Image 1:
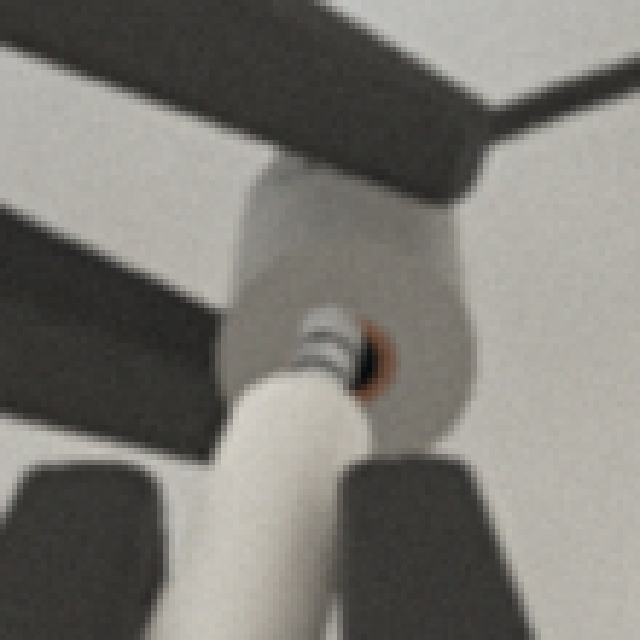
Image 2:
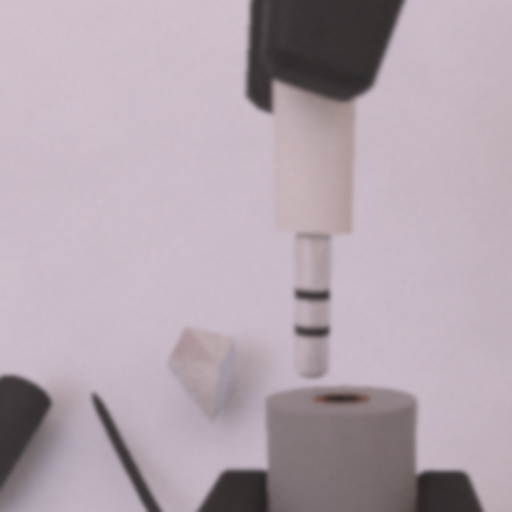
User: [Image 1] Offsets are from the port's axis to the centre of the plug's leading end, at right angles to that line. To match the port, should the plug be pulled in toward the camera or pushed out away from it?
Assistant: Pushed out
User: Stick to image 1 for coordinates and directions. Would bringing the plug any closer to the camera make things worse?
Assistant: Yes
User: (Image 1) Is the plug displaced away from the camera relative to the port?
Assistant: No
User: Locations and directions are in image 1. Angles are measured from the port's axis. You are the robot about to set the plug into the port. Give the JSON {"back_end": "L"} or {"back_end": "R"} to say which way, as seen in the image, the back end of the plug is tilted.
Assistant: {"back_end": "L"}
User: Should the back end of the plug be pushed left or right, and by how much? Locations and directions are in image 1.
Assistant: Right, 6°
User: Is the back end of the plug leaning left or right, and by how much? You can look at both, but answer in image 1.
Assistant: Left, 6°
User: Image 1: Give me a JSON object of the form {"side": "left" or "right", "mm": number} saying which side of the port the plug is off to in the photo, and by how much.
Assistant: {"side": "left", "mm": 1.0}
